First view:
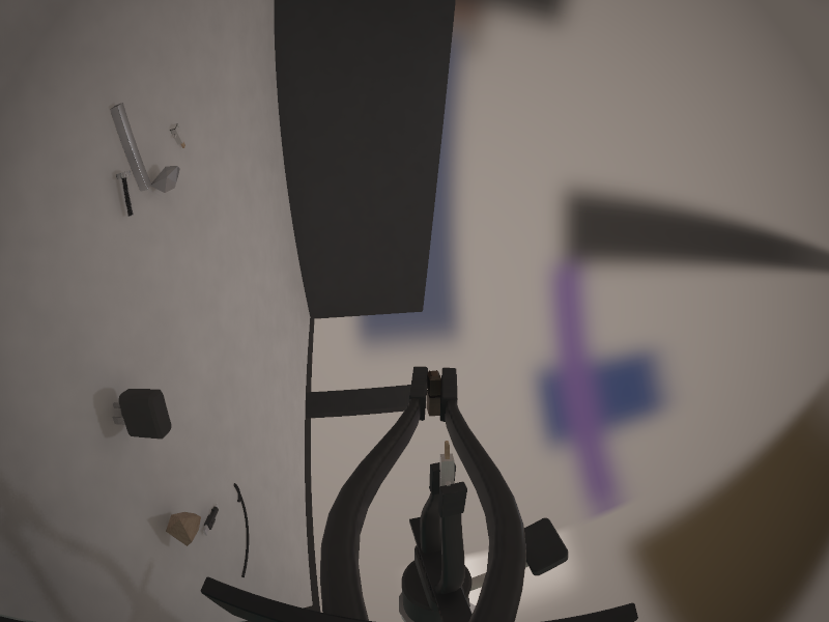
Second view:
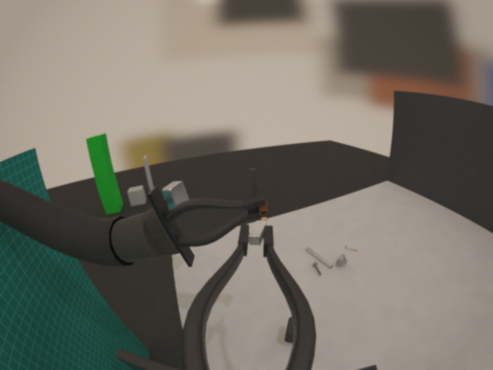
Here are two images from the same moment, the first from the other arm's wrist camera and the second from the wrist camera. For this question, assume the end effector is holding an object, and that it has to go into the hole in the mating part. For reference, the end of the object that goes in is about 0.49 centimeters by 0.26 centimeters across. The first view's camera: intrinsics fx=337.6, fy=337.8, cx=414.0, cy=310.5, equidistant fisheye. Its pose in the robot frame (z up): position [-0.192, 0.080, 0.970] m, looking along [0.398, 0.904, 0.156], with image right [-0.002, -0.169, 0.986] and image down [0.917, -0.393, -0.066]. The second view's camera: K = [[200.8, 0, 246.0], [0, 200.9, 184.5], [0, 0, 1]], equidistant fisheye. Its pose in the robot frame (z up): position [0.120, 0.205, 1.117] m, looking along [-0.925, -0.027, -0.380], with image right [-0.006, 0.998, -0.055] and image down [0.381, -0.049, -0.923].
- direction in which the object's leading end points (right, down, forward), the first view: [-0.03, -1.00, -0.09]

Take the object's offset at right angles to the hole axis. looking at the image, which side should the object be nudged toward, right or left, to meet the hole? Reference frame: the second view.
left

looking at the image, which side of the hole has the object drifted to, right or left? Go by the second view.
right
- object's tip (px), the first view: (447, 441)

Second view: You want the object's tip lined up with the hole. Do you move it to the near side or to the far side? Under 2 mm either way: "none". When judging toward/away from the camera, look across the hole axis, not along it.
far side

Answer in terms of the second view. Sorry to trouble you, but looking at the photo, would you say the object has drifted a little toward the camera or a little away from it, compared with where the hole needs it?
toward
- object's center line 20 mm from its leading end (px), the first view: (447, 469)
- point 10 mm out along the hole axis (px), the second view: (263, 217)
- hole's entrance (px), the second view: (263, 213)
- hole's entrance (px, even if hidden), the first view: (433, 411)

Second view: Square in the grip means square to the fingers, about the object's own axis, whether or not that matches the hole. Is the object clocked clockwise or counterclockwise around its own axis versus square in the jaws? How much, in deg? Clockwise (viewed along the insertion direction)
Can't tell exactly from this view: somewhere between 1° clockwise and 43° counterclockwise. A closer look or another angle would help.
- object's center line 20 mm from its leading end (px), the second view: (259, 230)
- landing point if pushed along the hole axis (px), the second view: (264, 205)

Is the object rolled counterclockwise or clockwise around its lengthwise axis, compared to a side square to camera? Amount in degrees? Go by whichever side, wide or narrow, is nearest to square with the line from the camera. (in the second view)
Unclear from this view: probably between 21° clockwise and 40° counterclockwise. I'd look again from closer, or from another side.
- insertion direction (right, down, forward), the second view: [0.08, -0.39, 0.92]
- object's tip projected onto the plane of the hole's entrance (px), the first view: (449, 407)

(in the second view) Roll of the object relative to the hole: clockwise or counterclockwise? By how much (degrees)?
Hard to tell from this view: somewhere between 1° clockwise and 43° counterclockwise. I'd look again from closer, or from another side.
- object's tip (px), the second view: (265, 218)

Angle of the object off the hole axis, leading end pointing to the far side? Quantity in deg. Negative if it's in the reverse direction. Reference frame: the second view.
-1
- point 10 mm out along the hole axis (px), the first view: (432, 425)
